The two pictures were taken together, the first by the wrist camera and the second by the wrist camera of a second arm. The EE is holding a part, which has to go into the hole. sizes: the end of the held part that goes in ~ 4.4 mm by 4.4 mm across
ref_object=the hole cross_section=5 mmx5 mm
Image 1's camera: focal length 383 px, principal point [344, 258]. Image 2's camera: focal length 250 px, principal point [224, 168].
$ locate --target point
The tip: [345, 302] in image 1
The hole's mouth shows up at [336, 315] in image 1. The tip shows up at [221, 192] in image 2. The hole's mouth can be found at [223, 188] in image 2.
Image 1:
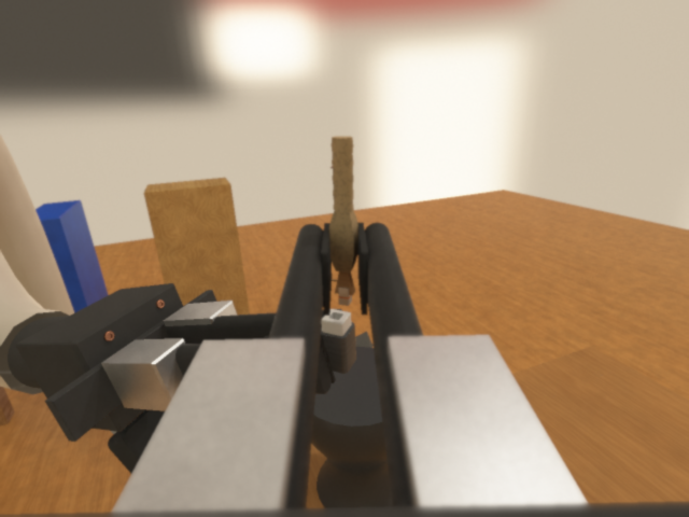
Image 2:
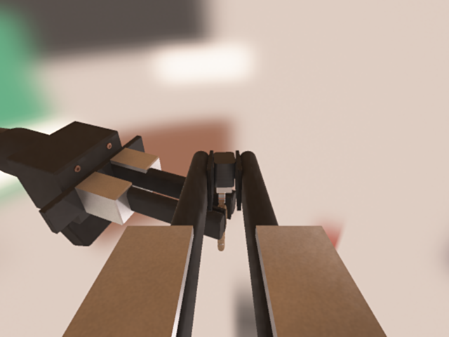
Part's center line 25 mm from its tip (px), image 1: [344, 245]
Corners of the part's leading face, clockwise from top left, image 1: [341, 299], [352, 300], [348, 306], [338, 304]
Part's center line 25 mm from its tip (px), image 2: [221, 216]
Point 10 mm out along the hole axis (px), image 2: [223, 199]
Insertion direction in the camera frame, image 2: [0.02, -0.81, -0.59]
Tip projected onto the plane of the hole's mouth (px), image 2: [222, 183]
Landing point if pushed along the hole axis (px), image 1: [346, 319]

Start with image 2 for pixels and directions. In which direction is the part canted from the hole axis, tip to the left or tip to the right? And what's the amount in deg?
0 degrees

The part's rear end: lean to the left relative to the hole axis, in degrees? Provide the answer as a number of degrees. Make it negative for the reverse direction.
0

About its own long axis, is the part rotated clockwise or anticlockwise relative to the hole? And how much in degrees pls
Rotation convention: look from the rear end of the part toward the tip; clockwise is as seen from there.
Can't tell exactly from this view: somewhere between 11 degrees clockwise and 24 degrees anticlockwise. I'd look again from closer, or from another side.

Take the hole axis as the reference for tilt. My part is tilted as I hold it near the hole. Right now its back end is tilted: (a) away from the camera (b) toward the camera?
a

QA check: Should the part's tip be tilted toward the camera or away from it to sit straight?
The tip should be tilted 2° away from the camera.

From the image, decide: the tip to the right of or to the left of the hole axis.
Left

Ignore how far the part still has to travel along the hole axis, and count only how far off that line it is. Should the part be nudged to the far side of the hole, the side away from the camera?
No

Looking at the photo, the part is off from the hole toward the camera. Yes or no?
No

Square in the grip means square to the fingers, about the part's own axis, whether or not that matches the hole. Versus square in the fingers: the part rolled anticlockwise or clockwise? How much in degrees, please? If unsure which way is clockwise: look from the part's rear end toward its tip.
Hard to tell from this view: probably between 45 degrees clockwise and 10 degrees clockwise. A closer look or another angle would help.

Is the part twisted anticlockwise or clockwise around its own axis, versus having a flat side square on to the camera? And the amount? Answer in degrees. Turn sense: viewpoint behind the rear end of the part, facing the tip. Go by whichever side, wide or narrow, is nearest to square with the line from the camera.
Can't tell exactly from this view: probably between 20 degrees clockwise and 33 degrees anticlockwise. A closer look or another angle would help.
